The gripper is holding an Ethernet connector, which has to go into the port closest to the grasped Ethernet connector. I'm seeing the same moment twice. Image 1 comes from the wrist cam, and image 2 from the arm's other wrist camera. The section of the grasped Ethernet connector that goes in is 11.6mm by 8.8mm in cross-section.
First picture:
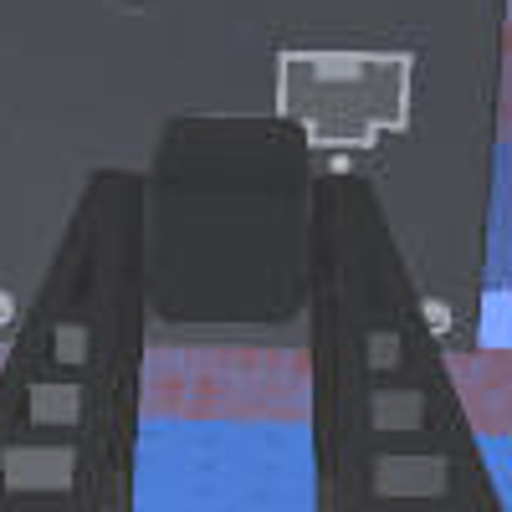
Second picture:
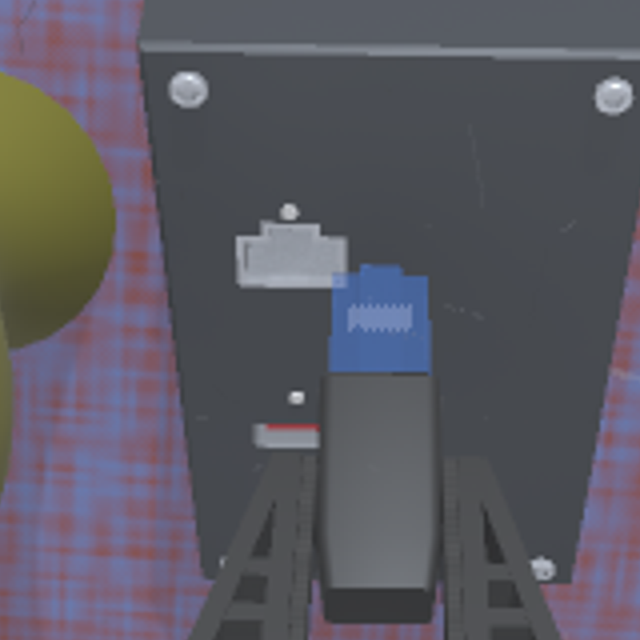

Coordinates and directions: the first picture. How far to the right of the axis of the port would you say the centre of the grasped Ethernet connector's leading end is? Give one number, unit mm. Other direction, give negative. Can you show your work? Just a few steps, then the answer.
Tip at [234, 145], port at [343, 90]
Gap along the axis ≈ 7.5 mm
Pushed straight in, it lands at [235, 113]
Its miss has a component of 108.2 px left
Scale that way ≈ 9.48 px/mm
Offset = 108.2 / 9.48 = 11.4 mm
=> -11.4
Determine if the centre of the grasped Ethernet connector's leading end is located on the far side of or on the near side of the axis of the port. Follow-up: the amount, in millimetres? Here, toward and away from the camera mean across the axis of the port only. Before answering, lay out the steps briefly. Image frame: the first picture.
The first picture: tip at [234, 145], port at [343, 90]
The second picture: tip at [380, 288], port at [291, 262]
Let g be the gap along the axis, d the offset away from the first picture's camera, and s the offset to the right in the first picture
s ≈ -11.4 mm
In the first picture it looks 4.7 mm out along the axis: 0.43 g + 0.9 d + 0.06 s = 4.7
In the second picture it looks 2.4 mm out along the axis: 0.69 g - 0.72 d + 0.09 s = 2.4
Solving: g = 7.5 mm, d = 2.4 mm
=> Far side, 2.4 mm
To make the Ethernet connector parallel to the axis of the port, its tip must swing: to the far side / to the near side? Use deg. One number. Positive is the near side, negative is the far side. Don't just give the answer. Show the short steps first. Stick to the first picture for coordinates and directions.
Tip at [234, 145]
30 mm back along its center line: [229, 222]
If it were straight, that would be at [230, 296]
The difference has a component of 69.4 px to the near side
At about 9.83 px/mm, that's 69.4 / 9.83 = 7.1 mm
Its tail end leans asin(7.1 / 30) = 14° that way, so its tip points to the far side
=> 14
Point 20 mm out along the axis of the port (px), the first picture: [350, 178]
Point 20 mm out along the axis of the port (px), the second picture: [283, 378]
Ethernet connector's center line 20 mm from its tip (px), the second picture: [379, 434]
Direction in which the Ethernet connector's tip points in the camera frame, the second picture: [0.01, -0.88, 0.47]
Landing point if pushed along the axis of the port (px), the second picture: [380, 246]
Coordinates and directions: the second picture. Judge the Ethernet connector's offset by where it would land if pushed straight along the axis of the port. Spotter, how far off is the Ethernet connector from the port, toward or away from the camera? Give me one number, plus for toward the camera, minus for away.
+3.4 mm
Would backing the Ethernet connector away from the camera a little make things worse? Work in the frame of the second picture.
No
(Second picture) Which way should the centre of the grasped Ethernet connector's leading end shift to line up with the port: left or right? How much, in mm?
Left, 11.2 mm
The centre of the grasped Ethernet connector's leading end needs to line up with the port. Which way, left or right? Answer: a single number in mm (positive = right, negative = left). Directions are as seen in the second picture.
-11.2
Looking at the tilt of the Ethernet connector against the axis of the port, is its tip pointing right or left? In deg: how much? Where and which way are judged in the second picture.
Left, 1 deg
